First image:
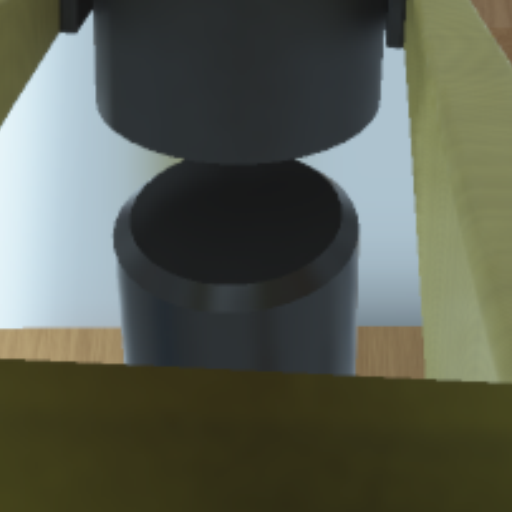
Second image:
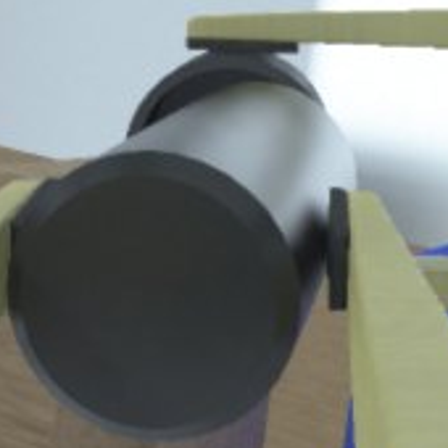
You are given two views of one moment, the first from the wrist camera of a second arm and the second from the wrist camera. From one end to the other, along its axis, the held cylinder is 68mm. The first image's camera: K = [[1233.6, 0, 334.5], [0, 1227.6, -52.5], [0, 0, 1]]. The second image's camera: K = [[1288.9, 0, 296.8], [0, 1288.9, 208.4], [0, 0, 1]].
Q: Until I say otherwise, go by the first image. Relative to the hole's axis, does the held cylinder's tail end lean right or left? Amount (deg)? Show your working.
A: Tip at (236, 212)
20 mm back along its center line: (240, 342)
If it were straight, that would be at (234, 355)
The difference has a component of 5.8 px right
At about 8.3 px/mm, that's 5.8 / 8.3 = 0.7 mm
Its tail end leans asin(0.7 / 20) = 2° that way, so its tip points left
Final answer: Right, 2 degrees

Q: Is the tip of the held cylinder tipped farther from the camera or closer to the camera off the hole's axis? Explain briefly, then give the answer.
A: Tip at (236, 212)
20 mm back along its center line: (240, 342)
If it were straight, that would be at (234, 355)
The difference has a component of 12.1 px farther from the camera
At about 5.37 px/mm, that's 12.1 / 5.37 = 2.3 mm
Its tail end leans asin(2.3 / 20) = 7° that way, so its tip points closer to the camera
Final answer: Closer

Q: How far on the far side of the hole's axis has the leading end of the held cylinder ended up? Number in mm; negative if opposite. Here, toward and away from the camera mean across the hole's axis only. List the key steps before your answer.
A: Tip at (236, 212), hole at (239, 92)
Gap along the axis ≈ 12.7 mm
Pushed straight in, it lands at (237, 113)
Its miss has a component of 21.3 px closer to the camera
Scale that way ≈ 4.1 px/mm
Offset = 21.3 / 4.1 = 5.2 mm
Final answer: -5.2

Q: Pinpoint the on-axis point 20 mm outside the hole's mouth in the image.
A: (237, 240)

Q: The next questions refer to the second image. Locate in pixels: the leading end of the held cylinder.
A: (259, 178)

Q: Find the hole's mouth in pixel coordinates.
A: (229, 161)

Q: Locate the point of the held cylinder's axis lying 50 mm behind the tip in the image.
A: (187, 259)

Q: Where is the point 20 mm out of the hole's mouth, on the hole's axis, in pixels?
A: (220, 182)

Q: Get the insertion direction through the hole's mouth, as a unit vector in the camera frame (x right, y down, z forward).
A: [0.01, -0.18, 0.98]

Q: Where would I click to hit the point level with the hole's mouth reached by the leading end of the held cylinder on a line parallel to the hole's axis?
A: (262, 165)

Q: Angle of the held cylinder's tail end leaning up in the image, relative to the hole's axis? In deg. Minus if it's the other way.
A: -1

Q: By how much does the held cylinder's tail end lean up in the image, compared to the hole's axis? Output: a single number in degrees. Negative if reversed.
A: -1
